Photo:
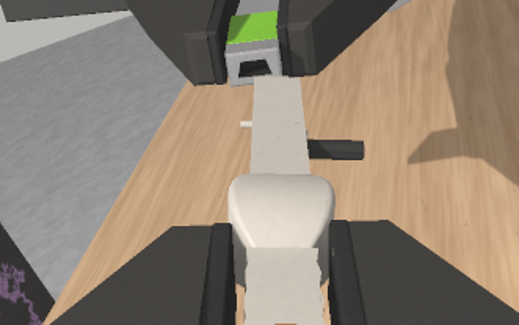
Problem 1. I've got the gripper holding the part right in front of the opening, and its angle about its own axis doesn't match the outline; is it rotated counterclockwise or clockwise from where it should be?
It's rotated 8.7° clockwise from where it should be.
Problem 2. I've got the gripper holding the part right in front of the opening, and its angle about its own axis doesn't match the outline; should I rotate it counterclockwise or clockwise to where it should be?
Rotate it 8.7° counterclockwise.
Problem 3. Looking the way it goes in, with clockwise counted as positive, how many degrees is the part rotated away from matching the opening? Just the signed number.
+8.7
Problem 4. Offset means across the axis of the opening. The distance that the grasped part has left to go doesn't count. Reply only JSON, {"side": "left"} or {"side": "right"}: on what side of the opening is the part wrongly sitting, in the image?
{"side": "right"}
